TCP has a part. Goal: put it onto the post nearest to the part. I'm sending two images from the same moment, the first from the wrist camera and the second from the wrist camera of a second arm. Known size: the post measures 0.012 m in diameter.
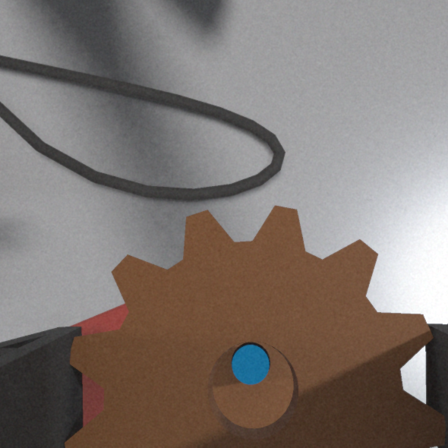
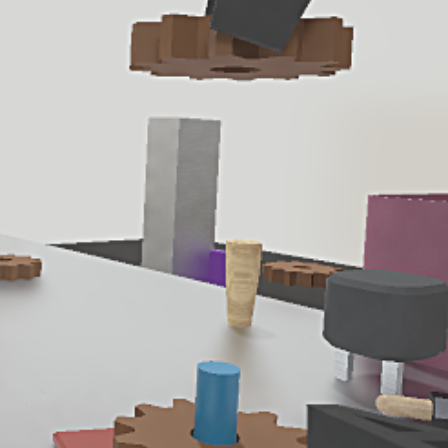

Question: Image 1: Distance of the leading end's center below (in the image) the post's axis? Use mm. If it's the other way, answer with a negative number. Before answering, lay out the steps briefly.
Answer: Leading end at [252, 384], post at [250, 364]
Gap along the axis ≈ 83.2 mm
Pushed straight on, it lands at [252, 364]
Its miss has a component of 0.0 px toward the top of the picture
Scale that way ≈ 3.31 px/mm
Offset = 0.0 / 3.31 = 0.0 mm
So: 0.0
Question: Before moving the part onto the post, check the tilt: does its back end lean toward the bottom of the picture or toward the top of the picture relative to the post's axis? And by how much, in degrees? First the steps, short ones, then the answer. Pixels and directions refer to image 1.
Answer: Leading end at [252, 384]
10 mm back along its center line: [252, 388]
If it were straight, that would be at [252, 388]
The difference has a component of 0.0 px toward the top of the picture
At about 7.0 px/mm, that's 0.0 / 7.0 = 0.0 mm
Its back end leans asin(0.0 / 10) = 0° that way
So: 0°
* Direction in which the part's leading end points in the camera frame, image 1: [0.02, 0.30, 0.95]
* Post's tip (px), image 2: [218, 367]
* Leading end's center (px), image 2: [235, 69]
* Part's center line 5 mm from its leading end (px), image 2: [236, 51]
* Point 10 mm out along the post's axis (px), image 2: [220, 332]
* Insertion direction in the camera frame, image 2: [-0.04, 1.00, 0.08]
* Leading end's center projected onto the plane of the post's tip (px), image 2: [218, 366]
